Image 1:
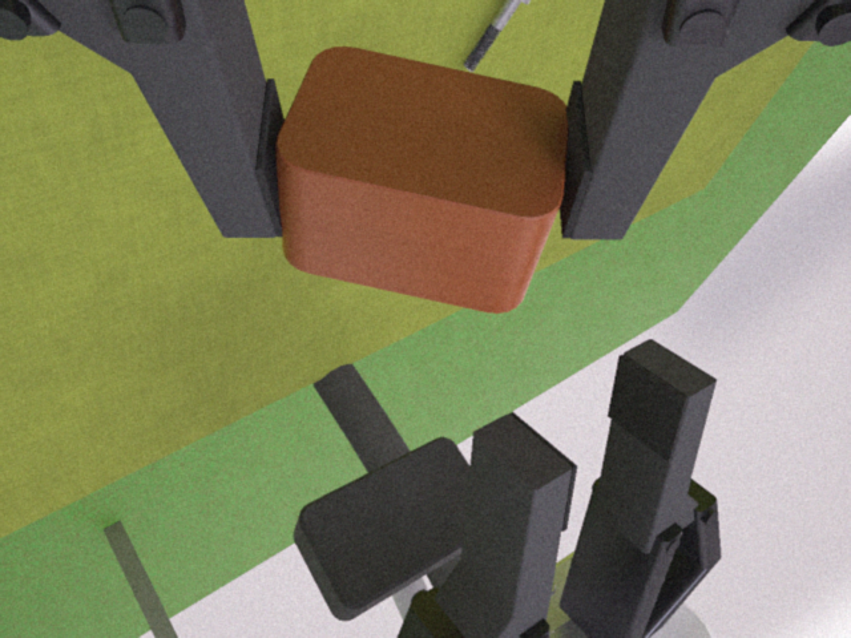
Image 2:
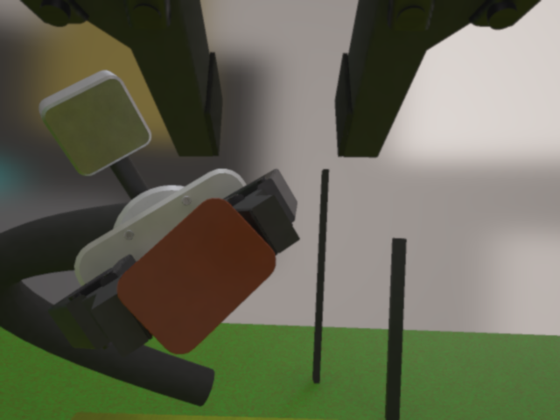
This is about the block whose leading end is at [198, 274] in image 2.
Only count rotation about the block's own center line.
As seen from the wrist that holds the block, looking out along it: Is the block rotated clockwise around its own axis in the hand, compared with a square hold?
Yes
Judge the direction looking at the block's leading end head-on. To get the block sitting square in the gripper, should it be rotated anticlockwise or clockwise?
Clockwise
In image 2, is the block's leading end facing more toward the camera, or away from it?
Toward
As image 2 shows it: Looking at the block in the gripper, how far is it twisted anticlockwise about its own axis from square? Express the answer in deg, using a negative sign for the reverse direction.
10
